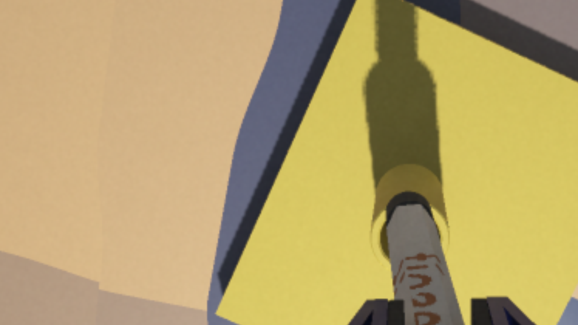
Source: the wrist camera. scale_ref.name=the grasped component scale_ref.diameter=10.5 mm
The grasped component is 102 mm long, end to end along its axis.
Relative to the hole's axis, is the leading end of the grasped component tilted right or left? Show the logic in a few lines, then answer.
Leading end at [408, 212]
50 mm back along its center line: [424, 292]
If it were straight, that would be at [408, 288]
The difference has a component of 15.5 px right
At about 5.78 px/mm, that's 15.5 / 5.78 = 2.7 mm
Its rear end leans asin(2.7 / 50) = 3° that way, so its leading end points left
Answer: Left

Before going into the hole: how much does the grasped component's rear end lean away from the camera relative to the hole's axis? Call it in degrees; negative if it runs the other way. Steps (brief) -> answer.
Leading end at [408, 212]
50 mm back along its center line: [424, 292]
If it were straight, that would be at [408, 288]
The difference has a component of 4.0 px farther from the camera
At about 5.52 px/mm, that's 4.0 / 5.52 = 0.7 mm
Its rear end leans asin(0.7 / 50) = 1° that way, so its leading end points closer to the camera
Answer: 1

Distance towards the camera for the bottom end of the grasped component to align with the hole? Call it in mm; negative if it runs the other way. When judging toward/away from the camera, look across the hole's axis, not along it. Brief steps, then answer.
Leading end at [408, 212], hole at [410, 238]
Gap along the axis ≈ 2.5 mm
Pushed straight in, it lands at [408, 209]
Its miss has a component of 29.0 px closer to the camera
Scale that way ≈ 4.19 px/mm
Offset = 29.0 / 4.19 = 6.9 mm
Answer: -6.9

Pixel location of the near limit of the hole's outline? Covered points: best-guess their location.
[409, 209]

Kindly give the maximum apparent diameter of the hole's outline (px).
60 px

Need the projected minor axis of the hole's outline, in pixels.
58 px

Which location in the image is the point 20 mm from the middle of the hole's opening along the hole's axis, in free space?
[410, 266]

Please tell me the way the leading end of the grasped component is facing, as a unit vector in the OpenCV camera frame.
[-0.05, -0.18, 0.98]
